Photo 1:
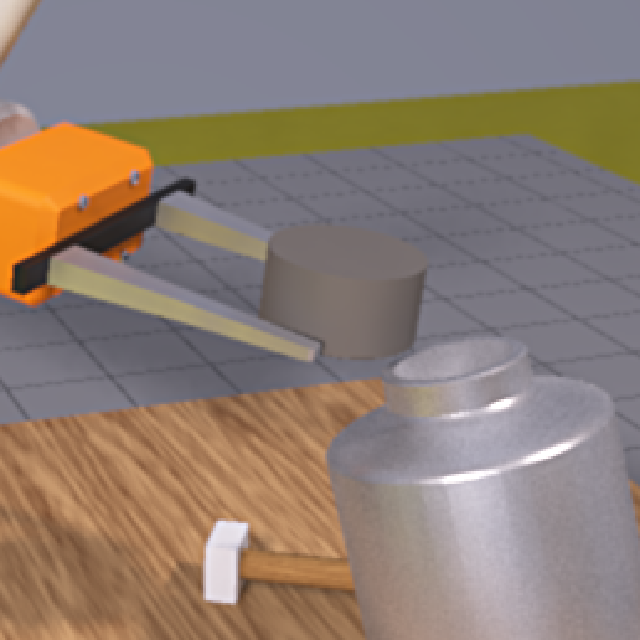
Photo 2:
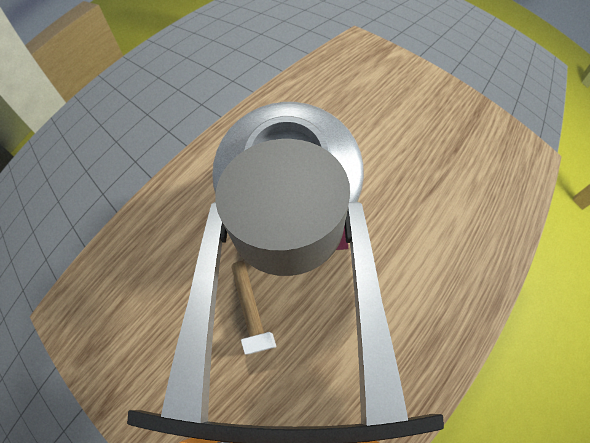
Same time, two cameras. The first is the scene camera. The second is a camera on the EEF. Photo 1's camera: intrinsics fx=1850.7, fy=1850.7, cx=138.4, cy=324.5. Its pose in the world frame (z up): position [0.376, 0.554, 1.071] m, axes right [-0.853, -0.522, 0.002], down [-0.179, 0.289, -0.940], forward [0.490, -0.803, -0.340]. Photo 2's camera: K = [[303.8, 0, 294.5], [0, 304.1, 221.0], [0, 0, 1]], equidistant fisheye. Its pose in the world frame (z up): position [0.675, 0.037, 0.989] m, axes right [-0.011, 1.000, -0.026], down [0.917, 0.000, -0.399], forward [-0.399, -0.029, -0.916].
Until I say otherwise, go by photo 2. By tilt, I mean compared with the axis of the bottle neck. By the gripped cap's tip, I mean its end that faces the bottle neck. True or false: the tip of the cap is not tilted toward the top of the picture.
True
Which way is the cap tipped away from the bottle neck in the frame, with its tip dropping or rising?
dropping
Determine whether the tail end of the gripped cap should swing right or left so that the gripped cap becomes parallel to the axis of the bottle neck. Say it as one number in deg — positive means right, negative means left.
2
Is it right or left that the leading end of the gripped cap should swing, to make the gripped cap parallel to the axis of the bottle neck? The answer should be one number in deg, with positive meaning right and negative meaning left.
-2
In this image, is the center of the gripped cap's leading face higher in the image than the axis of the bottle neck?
No
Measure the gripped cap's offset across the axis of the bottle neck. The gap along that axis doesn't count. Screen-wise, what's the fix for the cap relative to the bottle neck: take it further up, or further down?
Take it further up on the screen.
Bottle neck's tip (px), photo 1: (452, 359)
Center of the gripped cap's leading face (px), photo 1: (336, 328)
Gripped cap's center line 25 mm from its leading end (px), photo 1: (347, 257)
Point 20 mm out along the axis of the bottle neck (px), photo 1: (440, 300)
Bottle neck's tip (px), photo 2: (286, 154)
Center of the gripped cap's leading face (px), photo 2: (286, 222)
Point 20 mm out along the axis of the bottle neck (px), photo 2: (284, 138)
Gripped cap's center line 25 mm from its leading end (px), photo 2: (282, 190)
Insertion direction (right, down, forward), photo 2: [0.01, 0.14, 0.99]
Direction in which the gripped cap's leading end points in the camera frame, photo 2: [0.05, 0.49, 0.87]
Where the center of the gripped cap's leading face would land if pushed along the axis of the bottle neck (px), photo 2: (287, 226)
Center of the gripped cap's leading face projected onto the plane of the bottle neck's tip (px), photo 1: (345, 368)
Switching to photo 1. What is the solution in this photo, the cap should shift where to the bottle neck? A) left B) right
B
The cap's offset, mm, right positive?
-35 mm
